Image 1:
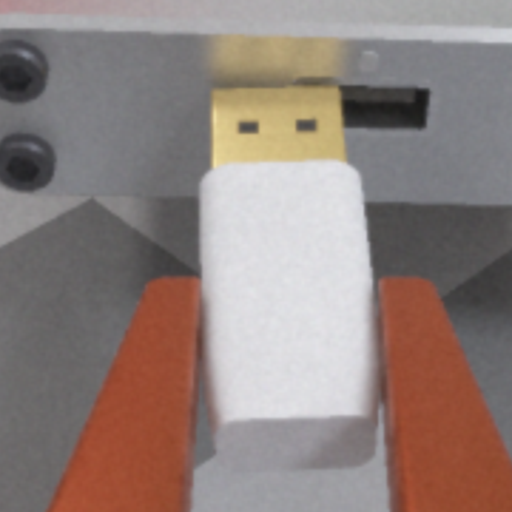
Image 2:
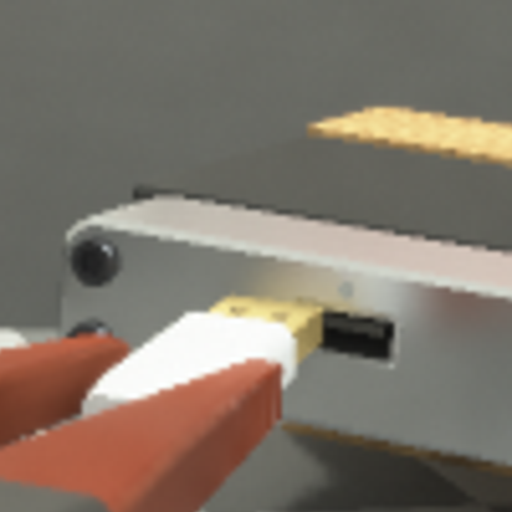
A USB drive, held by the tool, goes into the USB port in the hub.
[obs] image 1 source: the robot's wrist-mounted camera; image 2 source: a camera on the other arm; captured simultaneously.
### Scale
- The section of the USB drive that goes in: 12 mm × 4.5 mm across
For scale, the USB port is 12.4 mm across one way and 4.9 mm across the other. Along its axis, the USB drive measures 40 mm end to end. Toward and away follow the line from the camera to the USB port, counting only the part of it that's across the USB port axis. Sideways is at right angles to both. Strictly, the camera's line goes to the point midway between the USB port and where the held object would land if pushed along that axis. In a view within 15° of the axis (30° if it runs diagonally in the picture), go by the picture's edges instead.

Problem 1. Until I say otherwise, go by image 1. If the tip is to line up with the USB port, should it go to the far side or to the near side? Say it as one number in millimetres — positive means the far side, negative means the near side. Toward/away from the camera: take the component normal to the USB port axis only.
1.2
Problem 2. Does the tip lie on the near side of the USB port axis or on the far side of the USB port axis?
Near side
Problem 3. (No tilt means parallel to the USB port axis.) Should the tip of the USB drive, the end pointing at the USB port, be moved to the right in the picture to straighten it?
Yes
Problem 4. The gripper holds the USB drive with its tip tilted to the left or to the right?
The tip is tilted to the left.
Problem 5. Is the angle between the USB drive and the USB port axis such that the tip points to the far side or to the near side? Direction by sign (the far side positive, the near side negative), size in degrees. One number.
-6
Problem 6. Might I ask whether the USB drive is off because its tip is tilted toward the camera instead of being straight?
Yes
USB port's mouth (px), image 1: (363, 107)
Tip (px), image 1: (275, 104)
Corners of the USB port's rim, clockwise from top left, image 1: (300, 83), (431, 87), (425, 130), (297, 126)
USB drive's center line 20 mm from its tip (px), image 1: (284, 256)
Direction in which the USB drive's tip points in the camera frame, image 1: [-0.05, -0.74, 0.67]
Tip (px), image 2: (276, 318)
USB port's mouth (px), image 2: (343, 333)
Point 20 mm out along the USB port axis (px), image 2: (277, 367)
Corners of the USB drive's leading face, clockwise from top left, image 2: (229, 294), (323, 306), (323, 342), (229, 330)
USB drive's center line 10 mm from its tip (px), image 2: (244, 343)
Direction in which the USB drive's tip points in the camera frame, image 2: [0.31, -0.37, 0.88]
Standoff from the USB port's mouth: 0.6 mm
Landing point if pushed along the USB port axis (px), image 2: (278, 317)
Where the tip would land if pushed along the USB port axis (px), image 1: (275, 101)
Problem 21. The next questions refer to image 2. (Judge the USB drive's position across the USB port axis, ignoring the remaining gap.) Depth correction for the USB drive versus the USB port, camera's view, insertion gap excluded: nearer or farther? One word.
nearer
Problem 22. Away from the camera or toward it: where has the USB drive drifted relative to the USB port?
Away from it
